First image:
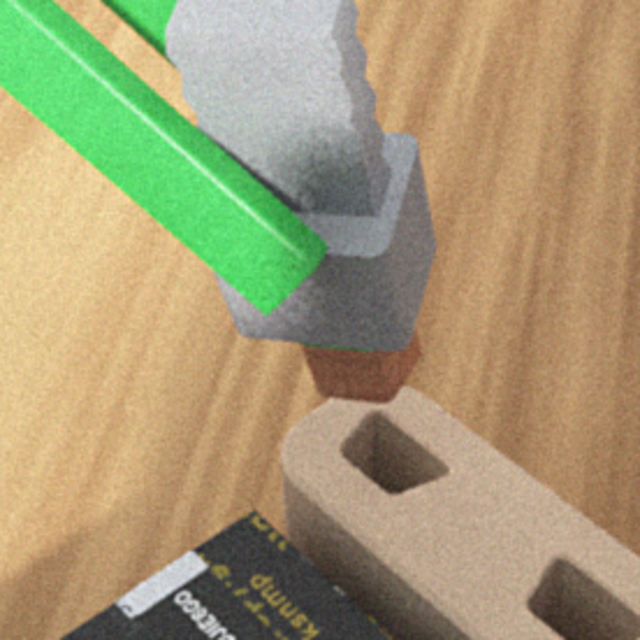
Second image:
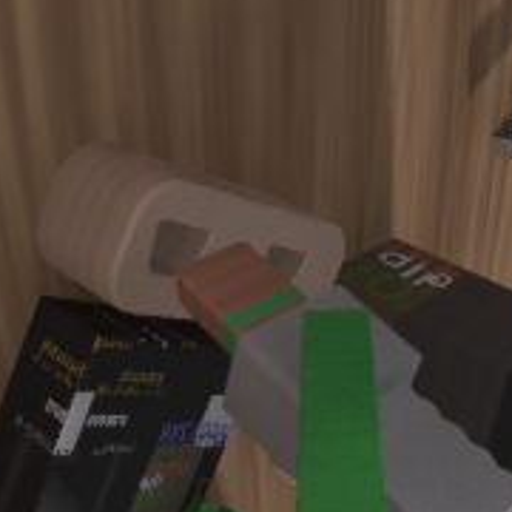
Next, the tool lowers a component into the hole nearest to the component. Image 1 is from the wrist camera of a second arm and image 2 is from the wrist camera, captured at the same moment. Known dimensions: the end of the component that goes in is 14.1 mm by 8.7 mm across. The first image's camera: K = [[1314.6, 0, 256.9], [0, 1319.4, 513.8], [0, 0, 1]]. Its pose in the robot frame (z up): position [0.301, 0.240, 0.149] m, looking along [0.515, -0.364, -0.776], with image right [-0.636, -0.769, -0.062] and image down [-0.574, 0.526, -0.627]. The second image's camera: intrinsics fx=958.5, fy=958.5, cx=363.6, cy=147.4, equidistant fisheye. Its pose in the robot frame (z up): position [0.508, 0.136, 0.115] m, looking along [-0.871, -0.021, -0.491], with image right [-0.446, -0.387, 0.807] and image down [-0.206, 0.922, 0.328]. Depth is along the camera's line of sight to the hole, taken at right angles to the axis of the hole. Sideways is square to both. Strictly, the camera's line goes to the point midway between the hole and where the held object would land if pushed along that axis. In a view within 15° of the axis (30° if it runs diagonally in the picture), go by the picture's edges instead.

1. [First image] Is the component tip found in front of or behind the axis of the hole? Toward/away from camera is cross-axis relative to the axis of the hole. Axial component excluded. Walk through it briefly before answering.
The first image: leading end at (362, 373), hole at (390, 455)
The second image: leading end at (206, 273), hole at (178, 251)
Let g be the gap along the axis, d the offset away from the first image's camera, and s the offset to the right in the first image
s ≈ -3.7 mm
In the first image it looks 10.2 mm out along the axis: 0.66 g + 0.75 d + 0.01 s = 10.2
In the second image it looks 5.5 mm out along the axis: 0.8 g - 0.51 d + 0.32 s = 5.5
Solving: g = 10.9 mm, d = 4.0 mm
Answer: Behind
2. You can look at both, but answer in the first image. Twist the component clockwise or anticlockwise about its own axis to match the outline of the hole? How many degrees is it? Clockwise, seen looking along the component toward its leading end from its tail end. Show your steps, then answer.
Across its leading end, its midline runs from (313, 368) to (412, 378)
Matched to the hole, that would run from (327, 346) to (398, 401)
So it's rolled about 33° anticlockwise
Answer: 33° clockwise
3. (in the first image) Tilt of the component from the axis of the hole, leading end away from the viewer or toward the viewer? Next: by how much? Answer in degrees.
10° away
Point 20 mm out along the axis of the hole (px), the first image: (392, 343)
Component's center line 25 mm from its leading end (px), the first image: (324, 245)
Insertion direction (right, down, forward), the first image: [0.06, 0.63, 0.78]
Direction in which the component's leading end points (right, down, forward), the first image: [0.24, 0.48, 0.85]
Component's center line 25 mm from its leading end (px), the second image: (316, 379)
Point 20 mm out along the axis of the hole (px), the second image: (270, 301)
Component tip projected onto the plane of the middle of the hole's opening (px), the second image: (158, 246)
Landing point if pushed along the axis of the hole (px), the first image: (362, 431)
